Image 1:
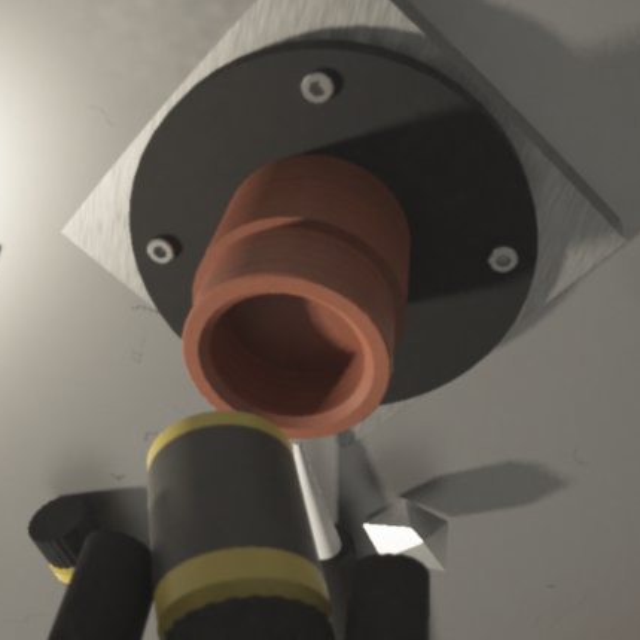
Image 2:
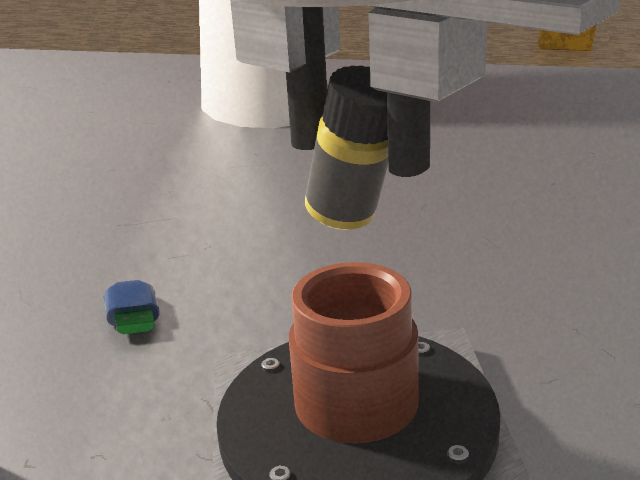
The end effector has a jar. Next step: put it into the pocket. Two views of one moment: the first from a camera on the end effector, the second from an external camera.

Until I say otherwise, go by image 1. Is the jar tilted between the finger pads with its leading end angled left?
Yes
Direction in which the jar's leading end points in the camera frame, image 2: [-0.16, 0.75, 0.65]
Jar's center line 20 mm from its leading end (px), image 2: x=351, y=156
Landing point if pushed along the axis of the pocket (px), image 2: x=342, y=282
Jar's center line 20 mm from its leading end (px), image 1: x=235, y=564
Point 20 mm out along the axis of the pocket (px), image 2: x=348, y=234
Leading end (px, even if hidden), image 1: x=219, y=454
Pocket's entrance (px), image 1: x=284, y=364

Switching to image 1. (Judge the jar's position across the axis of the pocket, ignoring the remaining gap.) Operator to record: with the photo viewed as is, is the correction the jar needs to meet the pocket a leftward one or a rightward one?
Rightward

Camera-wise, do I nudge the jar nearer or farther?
farther
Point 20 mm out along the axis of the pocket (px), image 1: x=264, y=447
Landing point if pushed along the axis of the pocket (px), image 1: x=251, y=349
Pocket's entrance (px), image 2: x=351, y=291
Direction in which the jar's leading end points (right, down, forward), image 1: [-0.28, -0.49, 0.83]

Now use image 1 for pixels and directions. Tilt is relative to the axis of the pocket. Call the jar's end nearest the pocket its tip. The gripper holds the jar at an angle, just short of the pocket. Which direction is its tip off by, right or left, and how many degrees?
Left, 17 degrees

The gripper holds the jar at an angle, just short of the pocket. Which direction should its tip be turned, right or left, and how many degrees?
Right, 17 degrees
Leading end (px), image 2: x=339, y=210

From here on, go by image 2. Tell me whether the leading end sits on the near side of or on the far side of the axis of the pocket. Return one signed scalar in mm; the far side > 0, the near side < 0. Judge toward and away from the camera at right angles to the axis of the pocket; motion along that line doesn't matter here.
5.8

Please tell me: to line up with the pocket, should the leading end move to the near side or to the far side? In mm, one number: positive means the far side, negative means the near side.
-5.8
